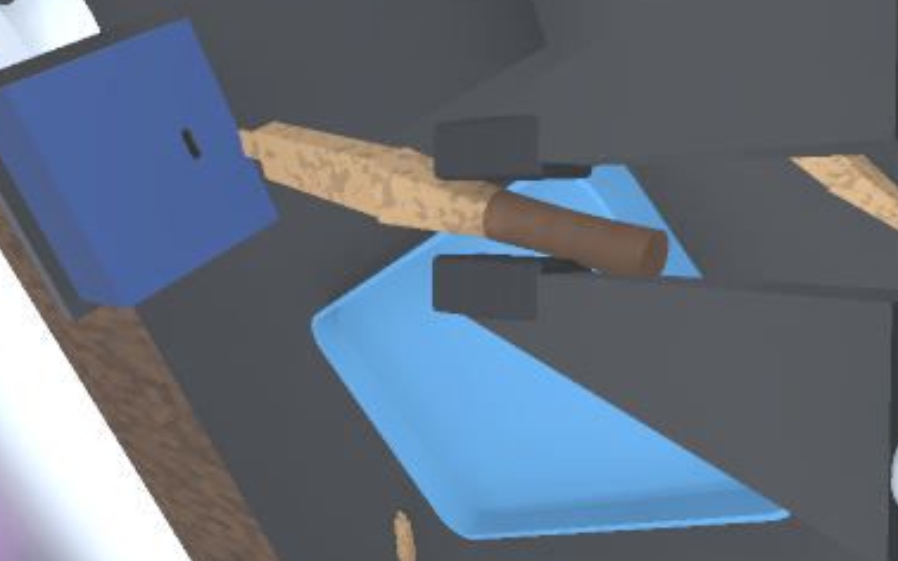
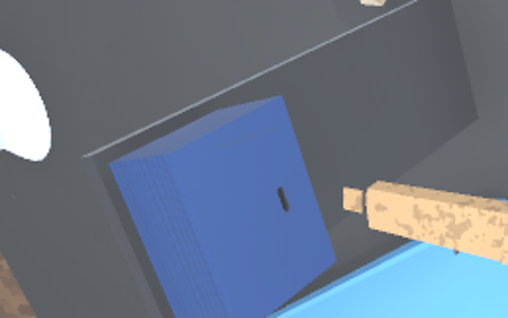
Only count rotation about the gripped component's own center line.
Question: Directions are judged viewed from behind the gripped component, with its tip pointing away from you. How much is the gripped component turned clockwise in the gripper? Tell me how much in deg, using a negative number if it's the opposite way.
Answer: -27

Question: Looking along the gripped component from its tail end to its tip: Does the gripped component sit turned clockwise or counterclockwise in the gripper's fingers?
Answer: Counterclockwise

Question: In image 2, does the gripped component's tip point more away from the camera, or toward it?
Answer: Away

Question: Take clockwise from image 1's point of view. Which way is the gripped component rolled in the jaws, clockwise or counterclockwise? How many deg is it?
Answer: 27° counterclockwise

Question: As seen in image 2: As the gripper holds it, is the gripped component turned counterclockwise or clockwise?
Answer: Counterclockwise
